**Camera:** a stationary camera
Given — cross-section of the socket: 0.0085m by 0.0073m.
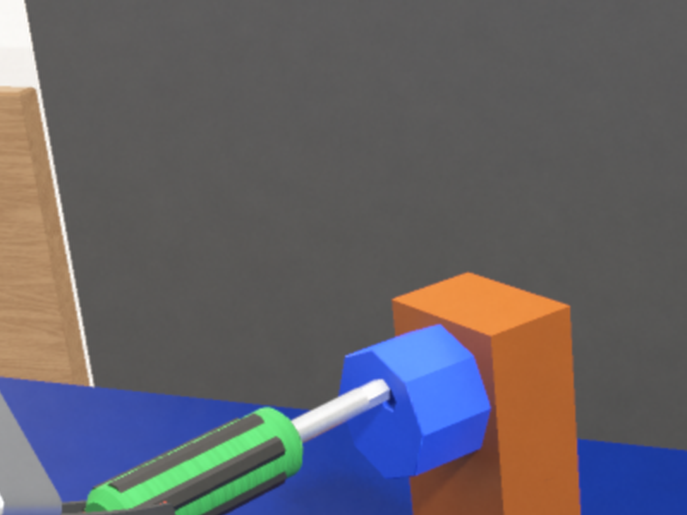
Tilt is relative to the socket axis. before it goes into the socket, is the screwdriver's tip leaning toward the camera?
no
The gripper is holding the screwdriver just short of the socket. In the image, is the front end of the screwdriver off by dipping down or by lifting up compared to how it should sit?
up
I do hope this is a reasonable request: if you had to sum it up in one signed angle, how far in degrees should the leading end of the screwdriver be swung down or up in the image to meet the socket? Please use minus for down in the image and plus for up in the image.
-4°
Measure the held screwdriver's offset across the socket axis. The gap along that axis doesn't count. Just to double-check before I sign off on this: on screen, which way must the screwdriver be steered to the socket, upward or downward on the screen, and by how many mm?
Downward, 3.5 mm
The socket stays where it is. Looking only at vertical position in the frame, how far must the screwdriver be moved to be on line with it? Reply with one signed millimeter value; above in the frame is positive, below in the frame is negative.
-3.5 mm
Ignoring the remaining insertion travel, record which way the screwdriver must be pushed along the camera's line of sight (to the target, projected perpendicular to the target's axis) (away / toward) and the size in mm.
Away, 1.7 mm
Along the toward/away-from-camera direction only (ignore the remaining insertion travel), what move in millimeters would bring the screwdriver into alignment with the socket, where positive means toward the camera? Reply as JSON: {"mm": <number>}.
{"mm": -1.7}
